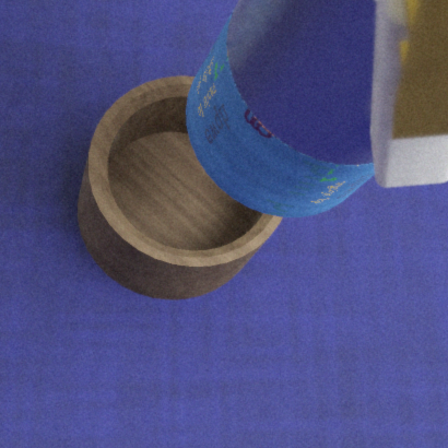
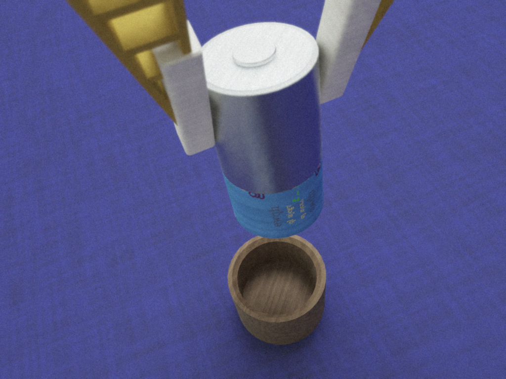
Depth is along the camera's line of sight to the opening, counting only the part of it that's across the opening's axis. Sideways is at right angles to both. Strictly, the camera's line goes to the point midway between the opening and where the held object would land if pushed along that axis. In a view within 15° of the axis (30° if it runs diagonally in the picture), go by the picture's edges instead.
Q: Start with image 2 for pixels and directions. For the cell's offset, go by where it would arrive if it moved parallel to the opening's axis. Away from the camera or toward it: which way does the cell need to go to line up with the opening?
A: toward
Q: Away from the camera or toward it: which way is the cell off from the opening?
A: away
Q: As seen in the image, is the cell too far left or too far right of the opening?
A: Too far right
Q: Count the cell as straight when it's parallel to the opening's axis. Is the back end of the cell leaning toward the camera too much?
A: No
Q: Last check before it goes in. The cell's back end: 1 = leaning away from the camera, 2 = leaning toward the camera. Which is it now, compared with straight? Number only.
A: 1
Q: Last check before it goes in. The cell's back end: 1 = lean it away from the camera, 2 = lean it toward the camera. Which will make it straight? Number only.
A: 2
